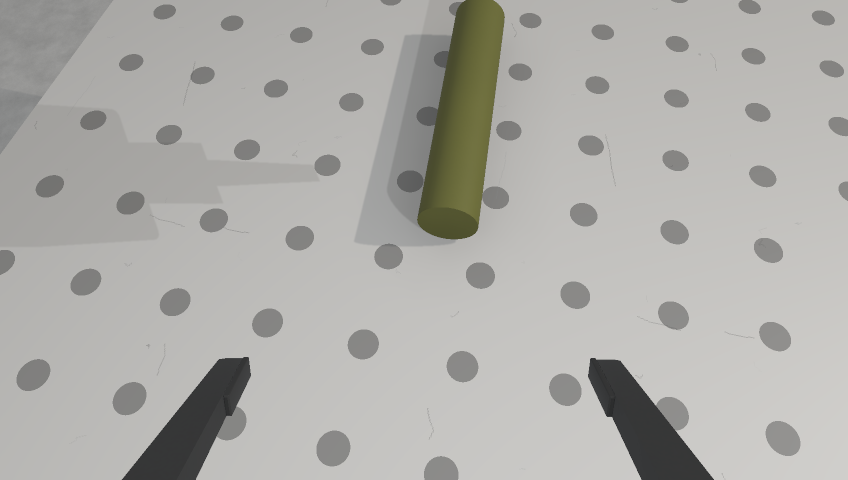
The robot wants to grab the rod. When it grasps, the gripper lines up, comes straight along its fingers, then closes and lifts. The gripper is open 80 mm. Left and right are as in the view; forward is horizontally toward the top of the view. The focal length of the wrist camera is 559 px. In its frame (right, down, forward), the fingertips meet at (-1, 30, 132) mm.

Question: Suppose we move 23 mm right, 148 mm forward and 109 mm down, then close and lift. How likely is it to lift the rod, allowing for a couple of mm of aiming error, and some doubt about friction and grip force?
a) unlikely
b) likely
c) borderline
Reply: b

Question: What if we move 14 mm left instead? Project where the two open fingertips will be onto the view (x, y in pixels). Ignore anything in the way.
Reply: (190, 365) and (529, 366)

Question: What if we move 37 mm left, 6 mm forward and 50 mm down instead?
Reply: (179, 391) and (430, 392)

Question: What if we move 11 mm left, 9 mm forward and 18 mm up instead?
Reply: (183, 300) and (553, 301)

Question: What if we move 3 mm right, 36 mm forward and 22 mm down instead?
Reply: (298, 270) and (563, 271)

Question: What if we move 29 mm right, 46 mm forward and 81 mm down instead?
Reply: (393, 308) and (591, 309)

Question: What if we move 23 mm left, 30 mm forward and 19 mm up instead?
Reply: (146, 212) and (492, 214)

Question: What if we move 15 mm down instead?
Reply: (265, 383) and (573, 384)

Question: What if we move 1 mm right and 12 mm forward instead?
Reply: (261, 319) and (585, 320)
